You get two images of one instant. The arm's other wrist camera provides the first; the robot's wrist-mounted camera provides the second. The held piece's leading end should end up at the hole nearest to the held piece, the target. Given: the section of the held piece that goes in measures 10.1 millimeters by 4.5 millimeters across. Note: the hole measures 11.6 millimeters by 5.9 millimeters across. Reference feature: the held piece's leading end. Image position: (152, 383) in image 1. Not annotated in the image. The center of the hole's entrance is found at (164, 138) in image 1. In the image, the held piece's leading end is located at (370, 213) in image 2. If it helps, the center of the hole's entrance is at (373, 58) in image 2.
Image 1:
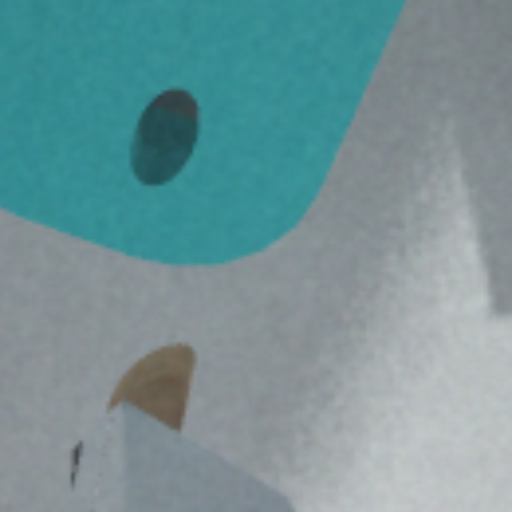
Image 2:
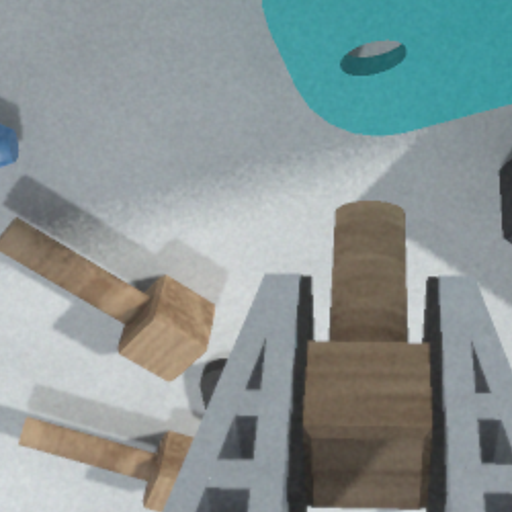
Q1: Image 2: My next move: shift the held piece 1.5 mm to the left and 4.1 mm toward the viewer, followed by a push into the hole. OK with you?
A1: No. Tilt the held piece's rear end 2° to the left, pivoting on its leading end. Twist it 20° anticlockwise, as seen from its rear end. Then make that move, and slide it straight in.
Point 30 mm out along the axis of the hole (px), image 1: (114, 323)
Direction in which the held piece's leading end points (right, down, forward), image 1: [0.12, -0.55, 0.83]
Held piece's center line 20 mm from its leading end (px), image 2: (368, 306)
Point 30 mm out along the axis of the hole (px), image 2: (363, 166)
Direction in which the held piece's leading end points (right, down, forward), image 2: [0.03, -0.65, 0.76]
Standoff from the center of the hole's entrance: 35.6 mm
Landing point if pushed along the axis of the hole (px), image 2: (380, 80)
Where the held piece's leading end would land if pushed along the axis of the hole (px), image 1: (206, 155)
